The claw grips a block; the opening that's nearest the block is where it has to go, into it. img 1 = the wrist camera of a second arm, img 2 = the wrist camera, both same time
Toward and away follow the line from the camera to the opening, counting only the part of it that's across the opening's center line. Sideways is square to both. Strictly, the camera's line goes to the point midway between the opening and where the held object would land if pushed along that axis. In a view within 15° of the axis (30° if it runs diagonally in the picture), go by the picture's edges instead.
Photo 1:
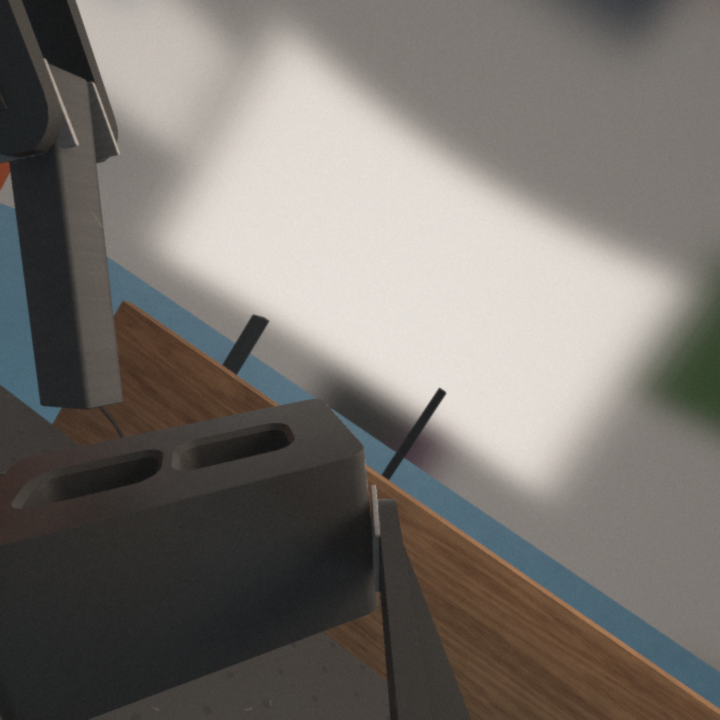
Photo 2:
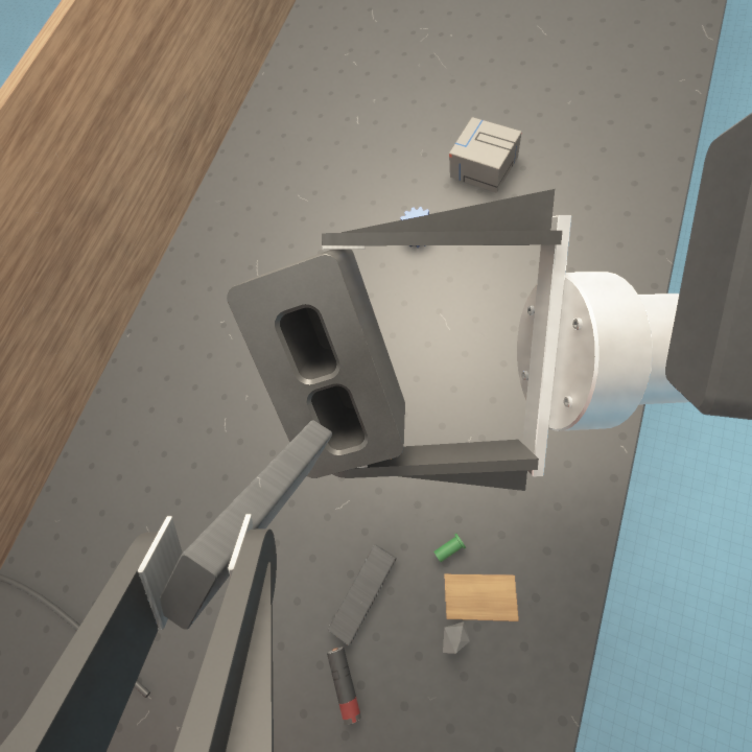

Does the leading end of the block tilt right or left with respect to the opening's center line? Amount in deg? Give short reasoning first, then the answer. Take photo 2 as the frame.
Leading end at (310, 446)
50 mm back along its center line: (244, 524)
If it were straight, that would be at (273, 531)
The difference has a component of 30.5 px left
At about 3.54 px/mm, that's 30.5 / 3.54 = 8.6 mm
Its tail end leans asin(8.6 / 50) = 10° that way, so its leading end points right
=> 10° right
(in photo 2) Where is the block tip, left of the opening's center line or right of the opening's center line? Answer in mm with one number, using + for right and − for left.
-6.2
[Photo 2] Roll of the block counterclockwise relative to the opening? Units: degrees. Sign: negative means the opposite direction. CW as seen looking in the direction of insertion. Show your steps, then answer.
Across its leading end, its midline runs from (300, 439) to (321, 453)
Matched to the opening, that would run from (299, 449) to (321, 444)
So it's rolled about 49° clockwise
=> -49
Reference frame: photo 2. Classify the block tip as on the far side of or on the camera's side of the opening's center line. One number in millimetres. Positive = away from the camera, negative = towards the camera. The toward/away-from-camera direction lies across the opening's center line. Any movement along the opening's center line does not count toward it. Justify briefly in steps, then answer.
Photo 2: leading end at (310, 446), opening at (337, 420)
Photo 1: leading end at (81, 404), opening at (93, 475)
Let g be the gap along the axis, d the offset away from photo 2's camera, and s the offset to the right in photo 2
s ≈ -6.2 mm
In photo 2 it looks 12.9 mm out along the axis: 0.45 g + 0.89 d + 0.03 s = 12.9
In photo 1 it looks 18.3 mm out along the axis: 0.92 g + 0.32 d - 0.21 s = 18.3
Solving: g = 16.2 mm, d = 6.5 mm
=> 6.5
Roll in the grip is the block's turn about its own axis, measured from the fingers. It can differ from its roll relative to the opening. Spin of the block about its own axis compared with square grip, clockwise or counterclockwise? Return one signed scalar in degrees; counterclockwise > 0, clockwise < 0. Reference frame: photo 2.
-31
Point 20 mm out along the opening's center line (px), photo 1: (72, 399)
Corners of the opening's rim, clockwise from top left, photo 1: (38, 475), (158, 449), (153, 476), (13, 509)
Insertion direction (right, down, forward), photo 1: [0.09, 0.96, 0.26]
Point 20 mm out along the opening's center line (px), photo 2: (329, 443)
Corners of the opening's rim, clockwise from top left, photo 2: (307, 395), (344, 384), (367, 444), (331, 454)
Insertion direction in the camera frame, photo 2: [0.08, -0.34, 0.94]
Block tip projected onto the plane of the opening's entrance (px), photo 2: (318, 428)
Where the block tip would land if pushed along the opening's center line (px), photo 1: (97, 461)
